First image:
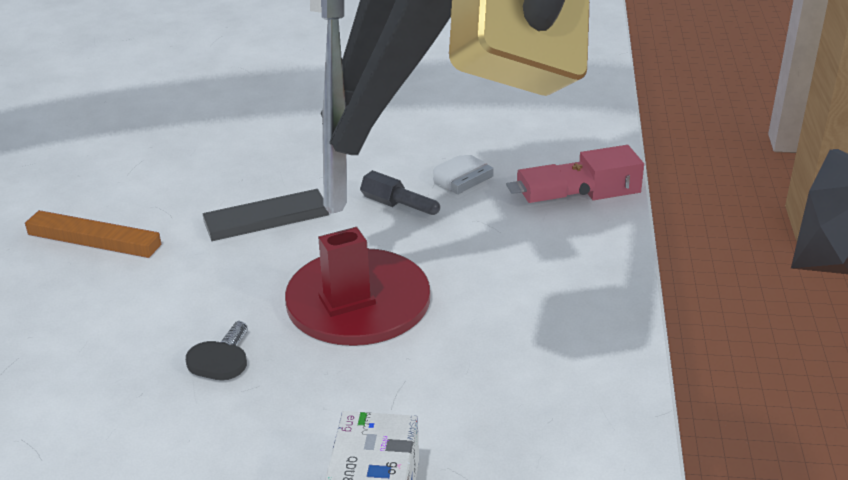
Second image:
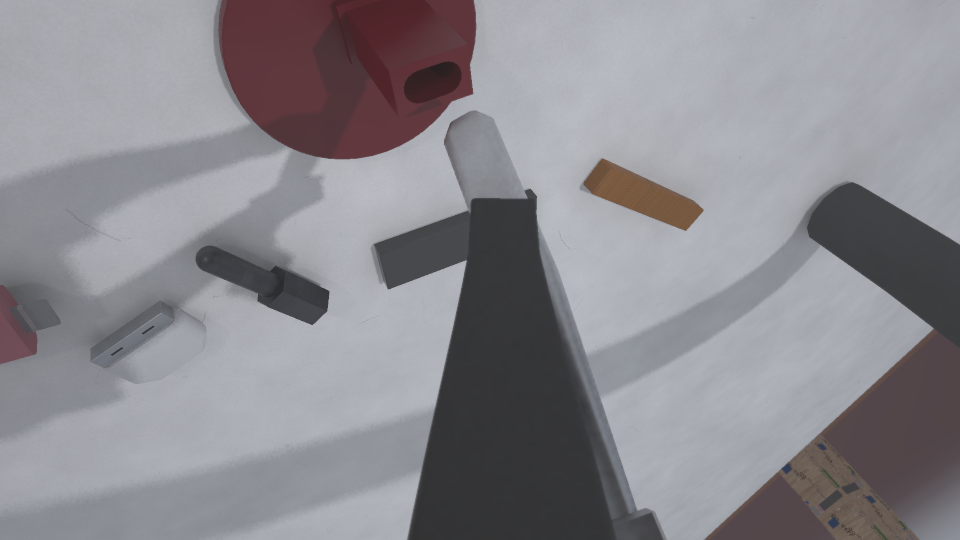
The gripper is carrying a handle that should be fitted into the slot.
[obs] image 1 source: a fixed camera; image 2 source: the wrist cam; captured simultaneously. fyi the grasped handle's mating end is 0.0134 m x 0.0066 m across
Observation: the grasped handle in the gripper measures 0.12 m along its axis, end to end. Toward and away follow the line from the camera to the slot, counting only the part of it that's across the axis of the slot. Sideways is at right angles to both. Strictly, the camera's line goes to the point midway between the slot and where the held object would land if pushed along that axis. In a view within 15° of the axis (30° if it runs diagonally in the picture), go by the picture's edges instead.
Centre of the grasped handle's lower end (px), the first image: (335, 211)
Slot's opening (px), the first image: (342, 238)
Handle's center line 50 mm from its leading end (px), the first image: (334, 111)
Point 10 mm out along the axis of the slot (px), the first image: (341, 221)
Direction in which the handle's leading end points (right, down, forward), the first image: [-0.01, 0.95, 0.32]
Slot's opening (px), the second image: (433, 82)
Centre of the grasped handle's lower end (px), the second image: (464, 120)
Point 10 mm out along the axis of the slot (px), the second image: (448, 101)
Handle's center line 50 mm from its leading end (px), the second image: (535, 299)
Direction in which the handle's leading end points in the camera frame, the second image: [-0.30, -0.84, 0.44]
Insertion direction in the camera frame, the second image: [-0.43, -0.65, 0.62]
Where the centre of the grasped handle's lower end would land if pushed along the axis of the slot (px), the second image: (440, 91)
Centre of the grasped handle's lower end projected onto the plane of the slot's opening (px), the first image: (337, 236)

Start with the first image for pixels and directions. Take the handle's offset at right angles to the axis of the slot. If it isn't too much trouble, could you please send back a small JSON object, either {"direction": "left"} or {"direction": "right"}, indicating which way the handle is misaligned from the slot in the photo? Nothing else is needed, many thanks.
{"direction": "left"}

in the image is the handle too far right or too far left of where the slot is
too far left

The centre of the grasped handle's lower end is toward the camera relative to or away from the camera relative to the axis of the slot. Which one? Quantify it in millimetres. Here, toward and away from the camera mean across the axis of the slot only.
Away, 2.4 mm

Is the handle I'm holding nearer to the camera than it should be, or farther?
It's farther than it should be.

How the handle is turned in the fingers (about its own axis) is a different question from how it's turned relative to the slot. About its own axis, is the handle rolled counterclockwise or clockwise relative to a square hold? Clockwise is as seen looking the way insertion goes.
Counterclockwise

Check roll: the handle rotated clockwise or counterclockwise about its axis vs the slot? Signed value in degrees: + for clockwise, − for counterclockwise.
-23.4

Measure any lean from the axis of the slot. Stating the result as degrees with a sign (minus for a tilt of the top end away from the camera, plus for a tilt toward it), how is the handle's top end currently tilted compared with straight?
-16.2°

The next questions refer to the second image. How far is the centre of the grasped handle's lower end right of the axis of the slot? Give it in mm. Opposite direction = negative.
0.1
